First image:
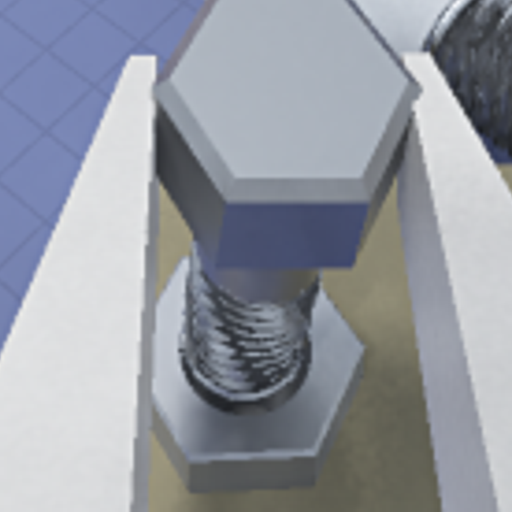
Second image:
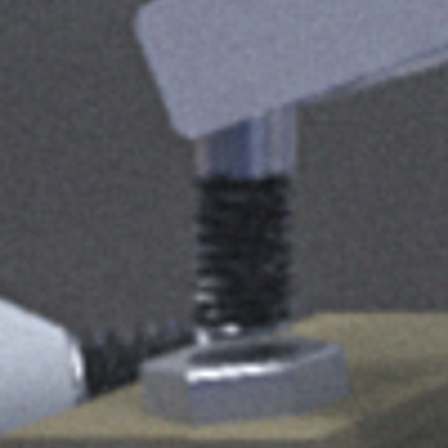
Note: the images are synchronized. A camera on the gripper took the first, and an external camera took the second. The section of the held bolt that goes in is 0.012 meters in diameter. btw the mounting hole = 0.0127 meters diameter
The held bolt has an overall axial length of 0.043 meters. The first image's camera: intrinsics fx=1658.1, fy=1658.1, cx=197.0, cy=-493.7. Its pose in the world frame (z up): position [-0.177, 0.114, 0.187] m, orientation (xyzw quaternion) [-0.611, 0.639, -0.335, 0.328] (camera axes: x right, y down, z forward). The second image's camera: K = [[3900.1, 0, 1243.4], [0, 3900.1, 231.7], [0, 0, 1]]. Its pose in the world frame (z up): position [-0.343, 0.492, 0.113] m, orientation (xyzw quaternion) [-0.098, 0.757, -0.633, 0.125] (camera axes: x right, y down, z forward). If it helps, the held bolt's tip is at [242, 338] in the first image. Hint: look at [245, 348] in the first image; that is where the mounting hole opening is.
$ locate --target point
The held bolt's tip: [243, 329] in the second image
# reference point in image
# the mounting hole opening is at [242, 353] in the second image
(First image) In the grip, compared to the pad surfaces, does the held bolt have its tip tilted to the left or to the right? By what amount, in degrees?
5° left
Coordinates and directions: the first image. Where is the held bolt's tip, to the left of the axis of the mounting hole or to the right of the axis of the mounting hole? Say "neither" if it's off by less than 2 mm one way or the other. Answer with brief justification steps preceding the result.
Tip at [242, 338], mounting hole at [245, 348]
Gap along the axis ≈ 3.0 mm
Pushed straight in, it lands at [242, 355]
Its miss has a component of 3.1 px to the left
Scale that way ≈ 10.48 px/mm
Offset = 3.1 / 10.48 = 0.3 mm
Answer: neither
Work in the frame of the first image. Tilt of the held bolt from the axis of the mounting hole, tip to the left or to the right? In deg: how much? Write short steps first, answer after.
Tip at [242, 338]
30 mm back along its center line: [273, 169]
If it were straight, that would be at [244, 143]
The difference has a component of 29.2 px to the right
At about 11.98 px/mm, that's 29.2 / 11.98 = 2.4 mm
Its top leans asin(2.4 / 30) = 5° that way, so its tip points to the left
Answer: 5° left
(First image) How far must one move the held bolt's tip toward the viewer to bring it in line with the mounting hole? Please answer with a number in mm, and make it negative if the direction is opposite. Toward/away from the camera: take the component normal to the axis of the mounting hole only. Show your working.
The first image: tip at [242, 338], mounting hole at [245, 348]
The second image: tip at [243, 329], mounting hole at [242, 353]
Let g be the gap along the axis, d the offset away from the first image's camera, and s the offset to the right in the first image
s ≈ -0.3 mm
In the first image it looks 0.8 mm out along the axis: 0.48 g + 0.87 d = 0.8
In the second image it looks 2.8 mm out along the axis: 0.98 g + 0.11 d + 0.14 s = 2.8
Solving: g = 3.0 mm, d = -0.7 mm
Answer: -0.7
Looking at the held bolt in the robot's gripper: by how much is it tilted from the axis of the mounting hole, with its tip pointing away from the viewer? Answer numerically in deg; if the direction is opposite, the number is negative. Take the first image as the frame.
4
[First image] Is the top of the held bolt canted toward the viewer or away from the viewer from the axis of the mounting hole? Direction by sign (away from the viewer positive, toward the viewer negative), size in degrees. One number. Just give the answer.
-4
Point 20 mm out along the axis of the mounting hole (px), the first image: [246, 226]
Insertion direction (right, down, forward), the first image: [0.01, 0.83, 0.56]
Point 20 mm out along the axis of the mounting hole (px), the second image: [223, 183]
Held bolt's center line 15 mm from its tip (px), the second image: [243, 200]
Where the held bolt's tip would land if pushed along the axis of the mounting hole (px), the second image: [245, 354]
